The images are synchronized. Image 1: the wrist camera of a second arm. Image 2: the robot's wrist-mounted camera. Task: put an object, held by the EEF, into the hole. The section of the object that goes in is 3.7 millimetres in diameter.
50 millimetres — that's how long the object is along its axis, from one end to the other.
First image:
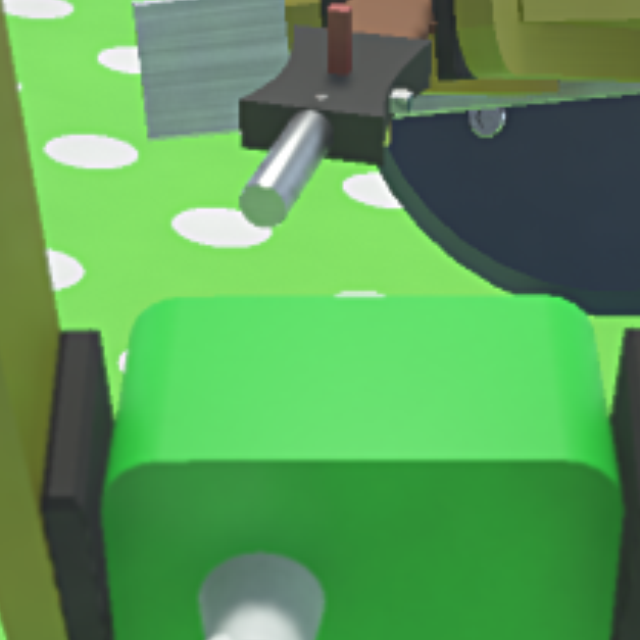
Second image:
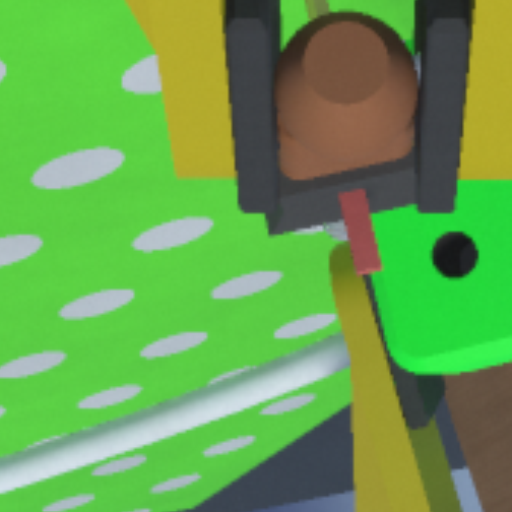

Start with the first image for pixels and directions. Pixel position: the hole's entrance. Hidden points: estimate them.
(272, 418)
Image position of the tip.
(262, 206)
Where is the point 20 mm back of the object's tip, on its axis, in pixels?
(339, 91)
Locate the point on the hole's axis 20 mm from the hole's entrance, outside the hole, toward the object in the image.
(282, 248)
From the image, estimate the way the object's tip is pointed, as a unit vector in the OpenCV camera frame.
[-0.28, 0.60, -0.75]
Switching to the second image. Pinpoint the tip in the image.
(345, 217)
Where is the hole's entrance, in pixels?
(454, 255)
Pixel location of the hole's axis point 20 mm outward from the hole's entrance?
(402, 242)
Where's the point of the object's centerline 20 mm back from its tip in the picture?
(345, 169)
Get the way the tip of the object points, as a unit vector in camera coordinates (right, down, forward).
[0.01, 0.22, 0.98]
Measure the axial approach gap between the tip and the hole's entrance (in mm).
29.0
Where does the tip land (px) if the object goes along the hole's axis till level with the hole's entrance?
(430, 239)
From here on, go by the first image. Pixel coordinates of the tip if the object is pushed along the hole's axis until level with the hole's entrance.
(244, 443)
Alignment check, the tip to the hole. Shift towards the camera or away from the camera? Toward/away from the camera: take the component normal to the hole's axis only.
towards
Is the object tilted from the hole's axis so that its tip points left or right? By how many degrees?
16° left
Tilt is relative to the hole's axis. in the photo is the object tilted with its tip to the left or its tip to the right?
left
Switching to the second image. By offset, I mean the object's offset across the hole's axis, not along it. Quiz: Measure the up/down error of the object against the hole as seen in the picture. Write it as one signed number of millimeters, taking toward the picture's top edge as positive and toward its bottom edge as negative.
+1.4 mm
